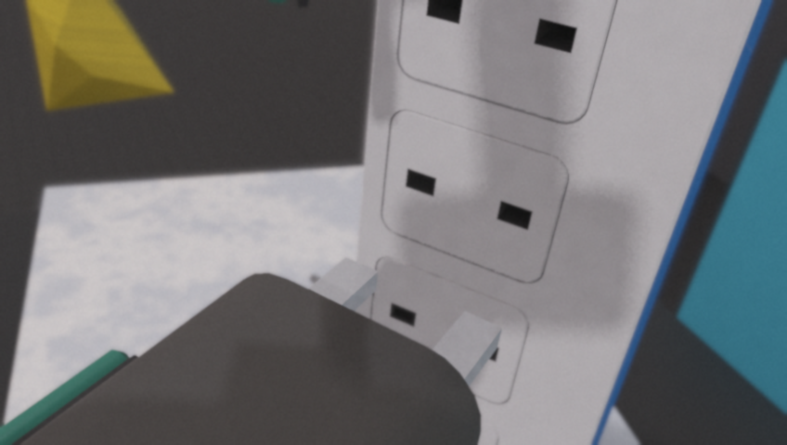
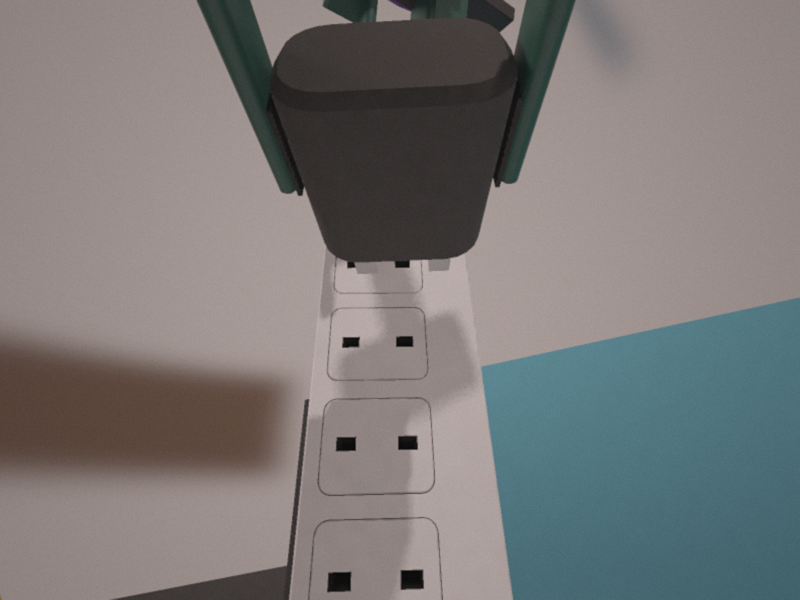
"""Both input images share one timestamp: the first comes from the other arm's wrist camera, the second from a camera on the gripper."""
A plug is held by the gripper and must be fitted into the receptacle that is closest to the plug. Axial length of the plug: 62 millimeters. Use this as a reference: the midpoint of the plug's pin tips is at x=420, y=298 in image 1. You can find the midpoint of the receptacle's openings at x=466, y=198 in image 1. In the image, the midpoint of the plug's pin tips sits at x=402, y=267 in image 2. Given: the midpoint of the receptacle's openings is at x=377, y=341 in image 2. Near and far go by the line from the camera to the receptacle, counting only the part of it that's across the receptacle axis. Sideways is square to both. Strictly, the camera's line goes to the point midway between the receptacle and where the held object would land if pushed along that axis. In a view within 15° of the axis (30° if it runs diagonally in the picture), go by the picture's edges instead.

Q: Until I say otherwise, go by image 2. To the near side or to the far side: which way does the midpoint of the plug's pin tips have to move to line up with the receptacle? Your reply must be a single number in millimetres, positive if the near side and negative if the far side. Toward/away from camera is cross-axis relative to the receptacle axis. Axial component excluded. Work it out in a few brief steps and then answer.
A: Image 2: tip at x=402, y=267, receptacle at x=377, y=341
Image 1: tip at x=420, y=298, receptacle at x=466, y=198
Let g be the gap along the axis, d the offset away from image 2's camera, and s the offset to the right in image 2
s ≈ 9.3 mm
In image 2 it looks 22.1 mm out along the axis: 0.38 g + 0.92 d - 0.08 s = 22.1
In image 1 it looks 16.7 mm out along the axis: 0.58 g - 0.72 d - 0.37 s = 16.7
Solving: g = 43.3 mm, d = 6.9 mm
Final answer: 6.9

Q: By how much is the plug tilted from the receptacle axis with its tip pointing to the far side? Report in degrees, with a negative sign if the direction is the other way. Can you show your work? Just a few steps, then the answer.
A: If it were straight, the plug would be seen about 34° from end-on
It's seen about 34° from end-on
Its back end leans 34 - 34 = 0°
Final answer: 0

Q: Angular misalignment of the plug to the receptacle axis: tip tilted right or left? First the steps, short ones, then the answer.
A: Tip at x=402, y=267
50 mm back along its center line: x=395, y=118
If it were straight, that would be at x=410, y=118
The difference has a component of 15.2 px left
At about 5.27 px/mm, that's 15.2 / 5.27 = 2.9 mm
Its back end leans asin(2.9 / 50) = 3° that way, so its tip points right
Final answer: right

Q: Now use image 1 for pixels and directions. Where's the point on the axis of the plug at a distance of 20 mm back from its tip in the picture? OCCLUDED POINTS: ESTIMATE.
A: x=349, y=373

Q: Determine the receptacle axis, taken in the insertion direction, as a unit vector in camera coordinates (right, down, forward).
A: [0.47, -0.46, 0.75]

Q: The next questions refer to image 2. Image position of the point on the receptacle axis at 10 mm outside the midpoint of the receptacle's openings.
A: x=377, y=331

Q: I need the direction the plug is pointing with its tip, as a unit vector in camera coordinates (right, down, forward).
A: [0.04, 0.49, 0.87]

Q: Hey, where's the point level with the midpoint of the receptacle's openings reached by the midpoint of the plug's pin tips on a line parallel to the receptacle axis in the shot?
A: x=400, y=326

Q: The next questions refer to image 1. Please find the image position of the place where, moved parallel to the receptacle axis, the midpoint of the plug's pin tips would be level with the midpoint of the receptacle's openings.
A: x=512, y=184

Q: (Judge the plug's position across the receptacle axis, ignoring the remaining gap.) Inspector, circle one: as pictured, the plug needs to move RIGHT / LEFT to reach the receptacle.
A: Left

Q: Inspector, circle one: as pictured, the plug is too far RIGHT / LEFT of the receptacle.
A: Right
